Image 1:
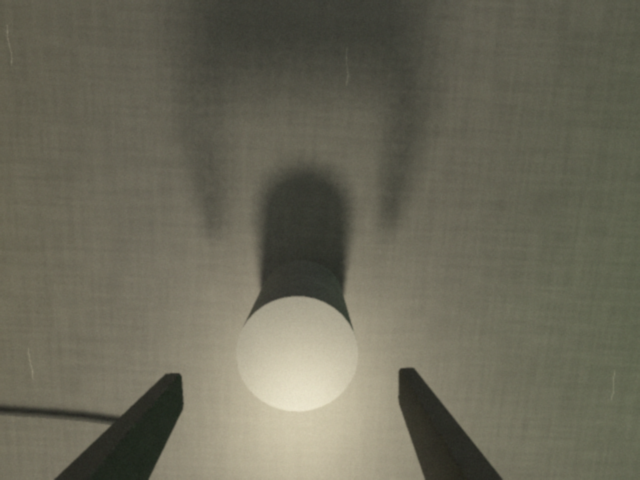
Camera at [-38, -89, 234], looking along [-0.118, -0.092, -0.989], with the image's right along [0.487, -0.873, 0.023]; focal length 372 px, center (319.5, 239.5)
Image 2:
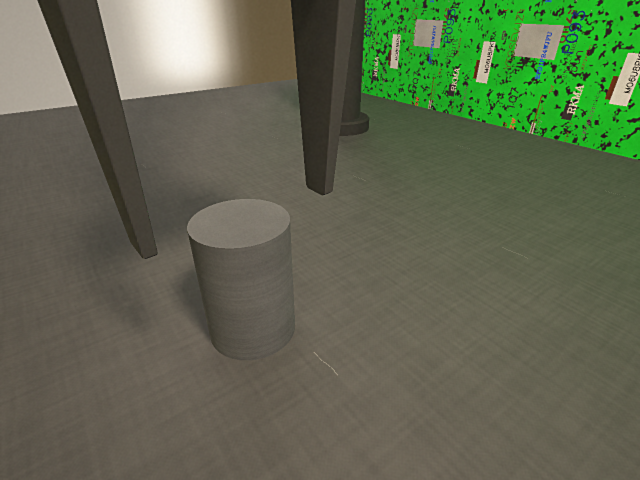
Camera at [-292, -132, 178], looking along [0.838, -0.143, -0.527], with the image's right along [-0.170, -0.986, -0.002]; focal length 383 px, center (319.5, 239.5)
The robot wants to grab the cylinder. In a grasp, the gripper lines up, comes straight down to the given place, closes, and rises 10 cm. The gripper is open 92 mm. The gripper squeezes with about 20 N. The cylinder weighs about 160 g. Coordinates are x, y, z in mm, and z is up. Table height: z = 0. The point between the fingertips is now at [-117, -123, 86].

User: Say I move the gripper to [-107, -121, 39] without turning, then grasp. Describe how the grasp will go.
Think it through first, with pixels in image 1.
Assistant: Open fingertips: [216, 325] and [384, 321]
Their height above the table: 39 mm
Way in: clear.
The fingers overlap it by 39 mm from their tips.
Width at the pads: 53 mm
Once gripped, the pads press on it head-on.
Weight: about 160 g
Center of mass: [300, 322], 1 mm horizontally from the middle of where it's gripped
The pads can hold that.
Answer: It's held firmly, and lifts cleanly.

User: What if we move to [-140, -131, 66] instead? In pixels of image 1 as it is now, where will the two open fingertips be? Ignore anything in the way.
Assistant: [191, 412] and [379, 407]

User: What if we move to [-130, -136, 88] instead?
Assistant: [196, 429] and [410, 423]

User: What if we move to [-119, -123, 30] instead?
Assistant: [214, 339] and [374, 336]

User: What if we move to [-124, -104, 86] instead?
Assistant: [133, 383] and [350, 377]

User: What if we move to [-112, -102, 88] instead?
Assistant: [141, 358] and [363, 353]

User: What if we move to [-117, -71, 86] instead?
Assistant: [68, 333] and [291, 328]

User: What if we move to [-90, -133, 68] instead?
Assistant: [240, 330] and [436, 326]

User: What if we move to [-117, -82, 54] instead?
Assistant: [130, 317] and [313, 314]
